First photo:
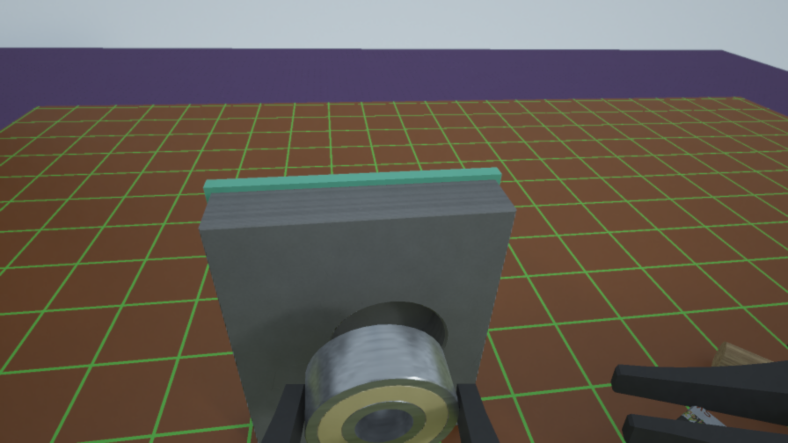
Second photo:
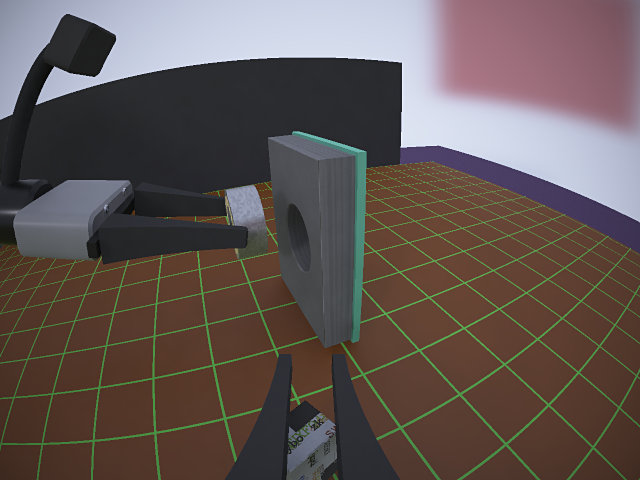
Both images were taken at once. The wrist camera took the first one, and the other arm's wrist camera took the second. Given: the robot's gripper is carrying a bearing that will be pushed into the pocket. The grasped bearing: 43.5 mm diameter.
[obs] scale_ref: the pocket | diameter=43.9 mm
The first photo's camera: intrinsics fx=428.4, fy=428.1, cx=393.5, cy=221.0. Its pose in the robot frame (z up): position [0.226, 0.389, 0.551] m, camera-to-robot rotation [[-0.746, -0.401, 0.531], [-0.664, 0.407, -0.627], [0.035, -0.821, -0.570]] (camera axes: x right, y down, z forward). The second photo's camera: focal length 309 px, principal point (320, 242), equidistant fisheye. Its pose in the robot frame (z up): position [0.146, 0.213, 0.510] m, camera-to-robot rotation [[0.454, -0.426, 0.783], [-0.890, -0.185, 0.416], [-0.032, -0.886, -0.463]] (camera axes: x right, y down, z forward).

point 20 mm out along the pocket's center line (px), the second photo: (267, 245)
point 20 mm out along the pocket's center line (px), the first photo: (397, 392)
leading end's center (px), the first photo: (376, 372)
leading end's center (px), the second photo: (258, 219)
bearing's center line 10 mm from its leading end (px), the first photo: (380, 401)
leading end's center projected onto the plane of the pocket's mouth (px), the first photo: (368, 319)
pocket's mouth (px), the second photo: (297, 238)
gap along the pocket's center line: 22.1 mm
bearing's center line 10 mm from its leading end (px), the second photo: (242, 222)
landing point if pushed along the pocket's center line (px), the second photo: (291, 212)
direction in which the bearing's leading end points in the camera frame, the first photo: [-0.16, -0.57, 0.81]
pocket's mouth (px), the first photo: (388, 345)
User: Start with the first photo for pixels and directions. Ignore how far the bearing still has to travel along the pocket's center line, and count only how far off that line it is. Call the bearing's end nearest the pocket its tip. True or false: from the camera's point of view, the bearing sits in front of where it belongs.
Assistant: True
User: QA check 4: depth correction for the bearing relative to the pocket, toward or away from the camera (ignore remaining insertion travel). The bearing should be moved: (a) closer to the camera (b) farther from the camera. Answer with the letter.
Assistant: b
